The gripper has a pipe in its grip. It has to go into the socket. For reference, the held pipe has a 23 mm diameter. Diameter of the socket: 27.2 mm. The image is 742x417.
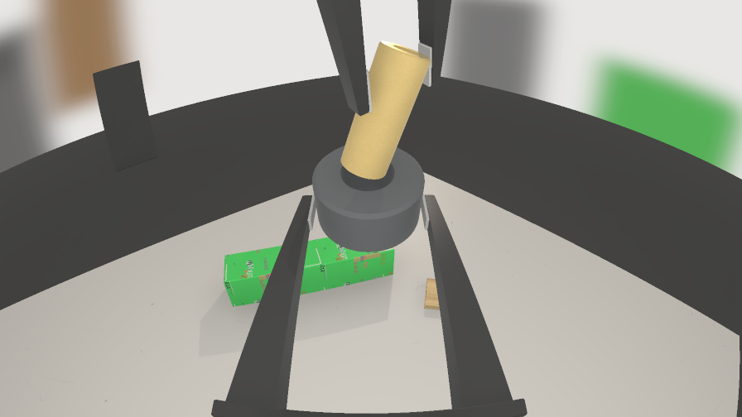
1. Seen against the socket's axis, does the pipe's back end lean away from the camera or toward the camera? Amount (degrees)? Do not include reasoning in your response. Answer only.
11 degrees away
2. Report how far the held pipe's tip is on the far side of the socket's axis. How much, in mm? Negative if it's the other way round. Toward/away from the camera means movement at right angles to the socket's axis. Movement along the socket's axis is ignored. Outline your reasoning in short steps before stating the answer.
Leading end at (363, 165), socket at (367, 171)
Gap along the axis ≈ 5.5 mm
Pushed straight in, it lands at (363, 173)
Its miss has a component of 2.0 px toward the camera
Scale that way ≈ 1.35 px/mm
Offset = 2.0 / 1.35 = 1.5 mm
=> -1.5
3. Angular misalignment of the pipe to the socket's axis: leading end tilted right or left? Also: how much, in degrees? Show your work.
Leading end at (363, 165)
50 mm back along its center line: (399, 68)
If it were straight, that would be at (362, 69)
The difference has a component of 38.1 px right
At about 2.47 px/mm, that's 38.1 / 2.47 = 15.4 mm
Its back end leans asin(15.4 / 50) = 18° that way, so its leading end points left
=> 18 degrees left
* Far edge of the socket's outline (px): (367, 154)
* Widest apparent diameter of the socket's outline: 54 px
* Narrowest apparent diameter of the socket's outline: 36 px
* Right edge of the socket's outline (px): (394, 171)
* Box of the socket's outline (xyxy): [340, 154, 394, 191]
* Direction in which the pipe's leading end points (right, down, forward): [-0.30, 0.78, 0.55]
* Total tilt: 21 degrees
